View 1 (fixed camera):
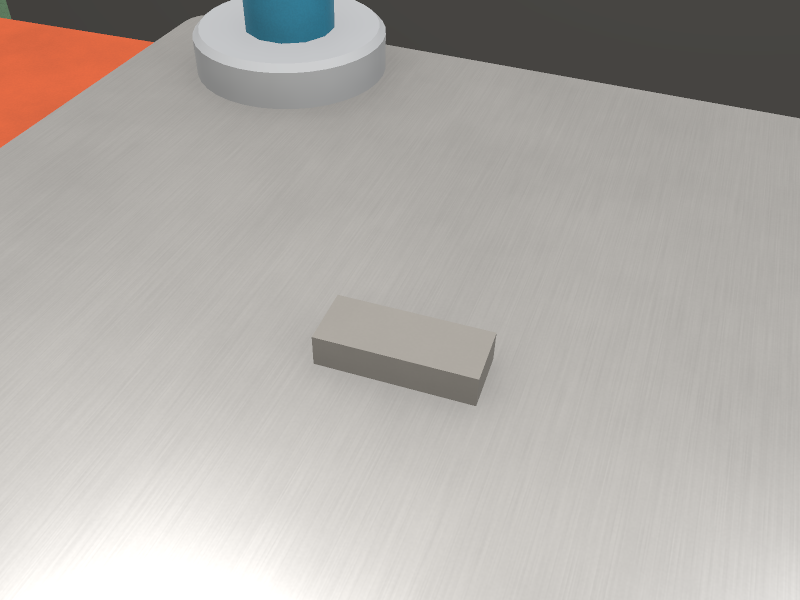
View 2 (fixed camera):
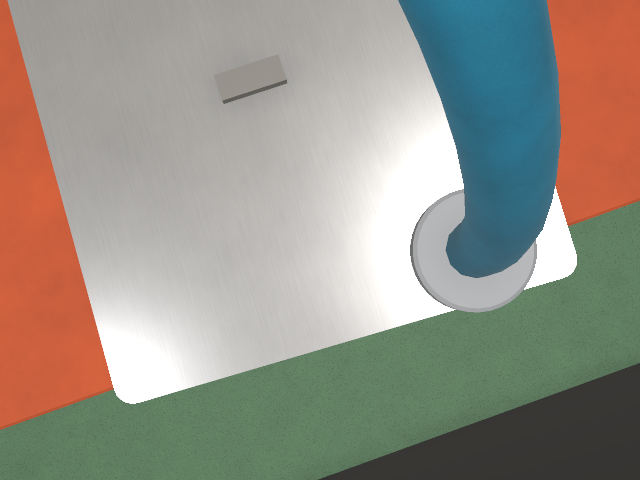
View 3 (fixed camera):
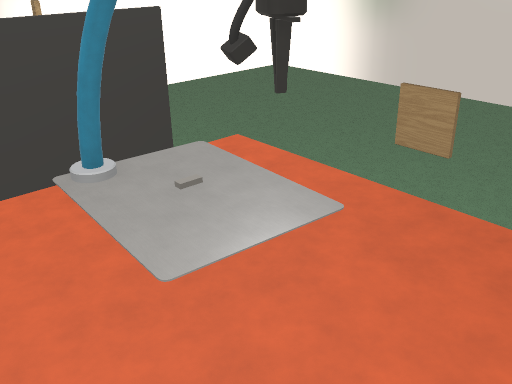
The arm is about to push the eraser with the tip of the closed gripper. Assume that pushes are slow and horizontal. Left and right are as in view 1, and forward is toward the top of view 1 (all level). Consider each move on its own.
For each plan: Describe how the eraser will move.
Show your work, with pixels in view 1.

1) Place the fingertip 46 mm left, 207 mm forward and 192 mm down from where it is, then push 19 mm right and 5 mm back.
Center of mass: [404, 348]
Path: [272, 322] to [334, 335]
The line of the push goes through the center of mass.
That leaves almost no lever to turn it.
Answer: It slides along with almost no turn.

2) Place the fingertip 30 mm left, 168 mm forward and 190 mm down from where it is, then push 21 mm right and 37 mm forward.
Center of mass: [404, 348]
Path: [313, 417] to [390, 325]
Looking along the push, its line passes 8 mm left of the center of mass.
Pushing on the left turns it clockwise.
Answer: It slides, and turns clockwise by about 35° (seen from above).

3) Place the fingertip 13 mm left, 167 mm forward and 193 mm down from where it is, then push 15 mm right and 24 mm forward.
Center of mass: [404, 348]
Path: [377, 425] to [429, 361]
Looking along the push, its line passes 9 mm right of the center of mass.
Pushing on the right turns it counterclockwise.
Answer: It slides, and turns counterclockwise by about 20° (seen from above).

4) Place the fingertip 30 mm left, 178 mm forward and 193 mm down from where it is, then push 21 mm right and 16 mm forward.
Center of mass: [404, 348]
Path: [317, 393] to [393, 354]
Looking along the push, its line passes 1 mm left of the center of mass.
The fingertip meets that side 34° from head-on, so it slides along it, and the force ends up left of the center of mass.
That turns it clockwise.
Answer: It slides, and turns clockwise by about 20° (seen from above).

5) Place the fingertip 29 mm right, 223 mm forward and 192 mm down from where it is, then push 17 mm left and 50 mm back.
Center of mass: [404, 348]
Path: [512, 291] to [468, 408]
Looking along the push, its line passes 24 mm left of the center of mass.
Pushing on the left turns it clockwise.
Answer: It slides, and turns clockwise by about 50° (seen from above).
